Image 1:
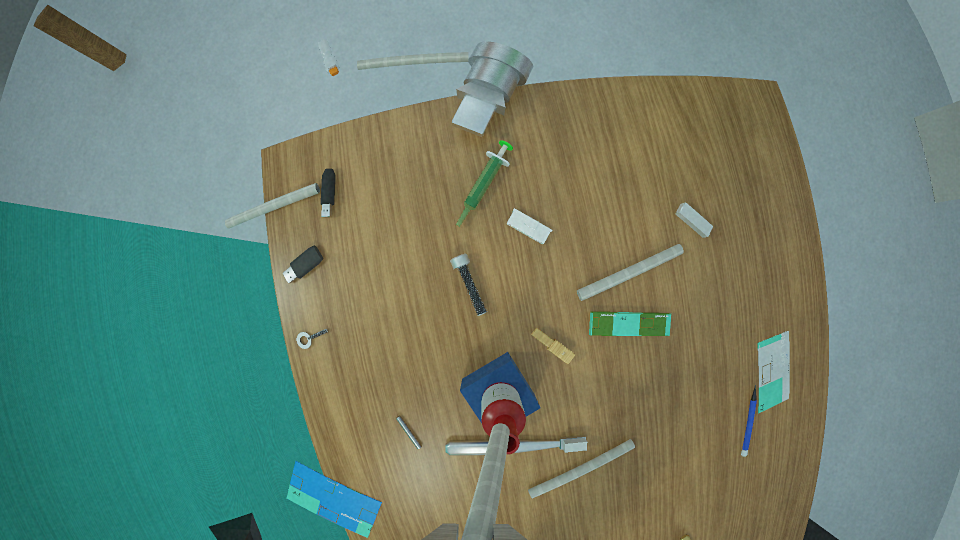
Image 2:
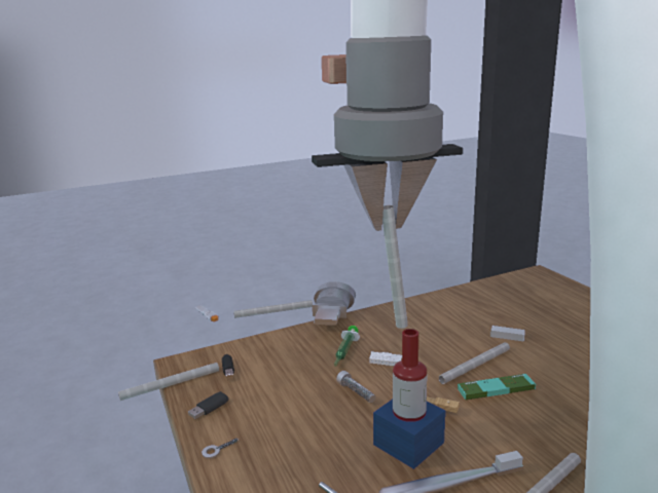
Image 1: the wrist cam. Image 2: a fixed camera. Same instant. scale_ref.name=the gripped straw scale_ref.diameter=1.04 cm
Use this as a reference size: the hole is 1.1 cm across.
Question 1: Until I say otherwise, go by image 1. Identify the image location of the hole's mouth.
(507, 444)

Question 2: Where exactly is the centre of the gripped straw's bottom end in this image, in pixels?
(500, 431)

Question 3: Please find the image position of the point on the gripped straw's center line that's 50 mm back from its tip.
(491, 474)

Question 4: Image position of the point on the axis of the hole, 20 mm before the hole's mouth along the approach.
(509, 459)

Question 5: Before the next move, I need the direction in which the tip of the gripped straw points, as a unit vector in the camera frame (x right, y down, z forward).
[0.13, 0.00, 0.99]

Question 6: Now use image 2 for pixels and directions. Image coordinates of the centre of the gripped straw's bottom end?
(402, 325)

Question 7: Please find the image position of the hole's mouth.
(410, 332)

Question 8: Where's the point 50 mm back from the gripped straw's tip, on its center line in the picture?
(395, 275)

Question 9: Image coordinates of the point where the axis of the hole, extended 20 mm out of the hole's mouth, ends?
(410, 311)

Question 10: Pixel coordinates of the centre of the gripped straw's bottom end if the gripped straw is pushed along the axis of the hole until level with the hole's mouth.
(402, 327)

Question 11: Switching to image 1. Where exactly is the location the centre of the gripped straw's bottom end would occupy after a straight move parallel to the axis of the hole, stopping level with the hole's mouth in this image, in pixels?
(500, 429)

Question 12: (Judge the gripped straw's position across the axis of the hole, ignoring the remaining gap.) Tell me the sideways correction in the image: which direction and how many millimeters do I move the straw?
Right, 2.9 mm

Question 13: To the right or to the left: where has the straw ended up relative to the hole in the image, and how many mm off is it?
To the left, 2.9 mm

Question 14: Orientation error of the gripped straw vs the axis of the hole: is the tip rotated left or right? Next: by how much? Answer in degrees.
right, 7°

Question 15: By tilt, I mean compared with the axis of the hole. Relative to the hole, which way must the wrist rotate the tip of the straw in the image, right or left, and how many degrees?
Left, 7 degrees

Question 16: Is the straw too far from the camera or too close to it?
Too close to the camera, by 10.2 mm.

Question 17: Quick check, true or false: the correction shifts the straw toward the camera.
False

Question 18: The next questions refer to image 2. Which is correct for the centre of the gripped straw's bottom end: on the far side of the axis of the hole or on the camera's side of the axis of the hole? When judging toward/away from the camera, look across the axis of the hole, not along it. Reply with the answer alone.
far side

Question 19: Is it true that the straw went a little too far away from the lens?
Yes
